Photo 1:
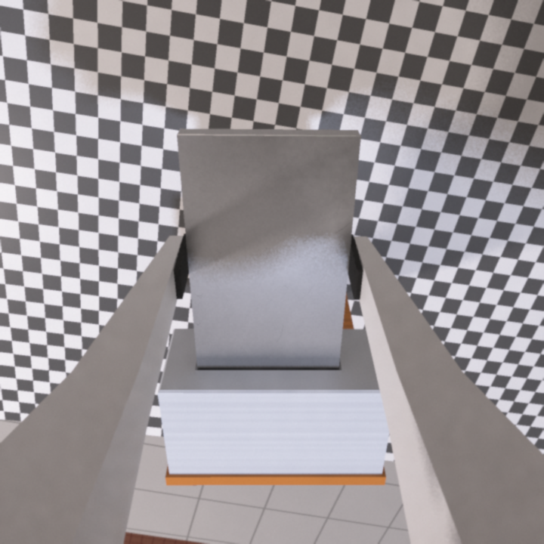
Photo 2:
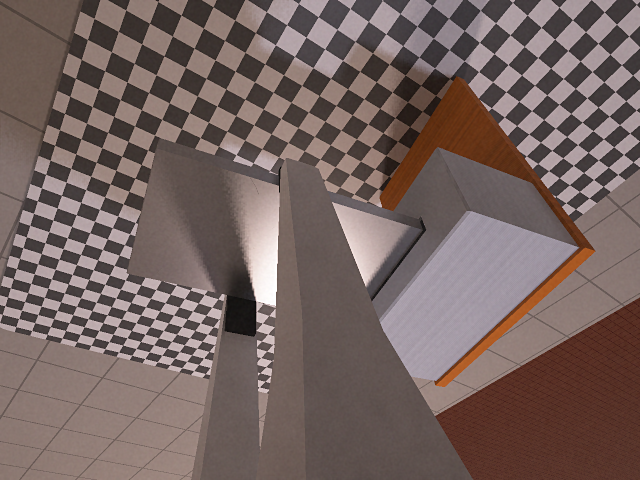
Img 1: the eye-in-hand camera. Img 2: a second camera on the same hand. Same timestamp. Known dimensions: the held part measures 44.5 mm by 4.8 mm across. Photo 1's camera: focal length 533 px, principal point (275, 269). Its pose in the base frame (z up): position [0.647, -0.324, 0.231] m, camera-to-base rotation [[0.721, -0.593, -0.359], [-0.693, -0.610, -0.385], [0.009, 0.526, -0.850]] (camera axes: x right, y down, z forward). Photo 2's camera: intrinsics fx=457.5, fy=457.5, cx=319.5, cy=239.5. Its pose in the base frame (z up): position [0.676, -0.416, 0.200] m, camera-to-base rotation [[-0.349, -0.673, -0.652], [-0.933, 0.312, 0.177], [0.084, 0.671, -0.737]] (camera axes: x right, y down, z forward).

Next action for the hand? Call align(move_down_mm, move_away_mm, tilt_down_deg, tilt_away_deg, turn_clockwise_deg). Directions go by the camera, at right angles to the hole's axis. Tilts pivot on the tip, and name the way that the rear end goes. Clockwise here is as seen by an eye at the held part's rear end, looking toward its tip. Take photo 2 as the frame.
align(-0.1, -0.1, 0, 0, 0)
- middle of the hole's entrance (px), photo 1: (268, 363)
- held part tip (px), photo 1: (268, 362)
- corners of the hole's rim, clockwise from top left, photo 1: (198, 357), (337, 358), (339, 368), (197, 368)
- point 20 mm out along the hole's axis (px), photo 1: (268, 312)
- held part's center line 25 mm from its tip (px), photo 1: (268, 298)
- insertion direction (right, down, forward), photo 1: [-0.01, 0.85, 0.53]
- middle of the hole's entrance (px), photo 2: (384, 274)
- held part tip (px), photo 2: (384, 274)
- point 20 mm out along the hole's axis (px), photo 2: (328, 260)
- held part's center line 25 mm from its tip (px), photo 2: (312, 256)
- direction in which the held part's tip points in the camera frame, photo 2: [0.91, 0.25, 0.33]
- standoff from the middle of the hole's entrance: 0.1 mm
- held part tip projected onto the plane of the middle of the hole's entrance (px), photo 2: (384, 274)
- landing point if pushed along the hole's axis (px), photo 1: (268, 363)
